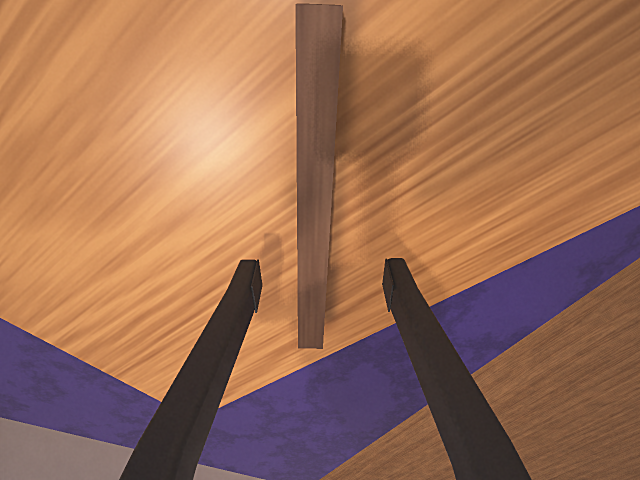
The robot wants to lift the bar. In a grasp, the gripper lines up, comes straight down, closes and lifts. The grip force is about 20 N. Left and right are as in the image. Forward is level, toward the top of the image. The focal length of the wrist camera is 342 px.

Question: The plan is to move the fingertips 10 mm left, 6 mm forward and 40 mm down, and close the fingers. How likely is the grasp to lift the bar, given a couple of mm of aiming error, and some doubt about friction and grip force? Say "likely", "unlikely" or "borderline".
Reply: likely

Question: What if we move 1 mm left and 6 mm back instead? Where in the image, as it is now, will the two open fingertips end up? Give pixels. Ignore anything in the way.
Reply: [260, 282] and [380, 281]

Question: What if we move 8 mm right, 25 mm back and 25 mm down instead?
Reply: [283, 276] and [385, 275]

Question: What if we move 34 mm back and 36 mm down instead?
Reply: [274, 277] and [368, 276]

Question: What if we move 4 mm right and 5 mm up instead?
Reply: [268, 279] and [394, 278]
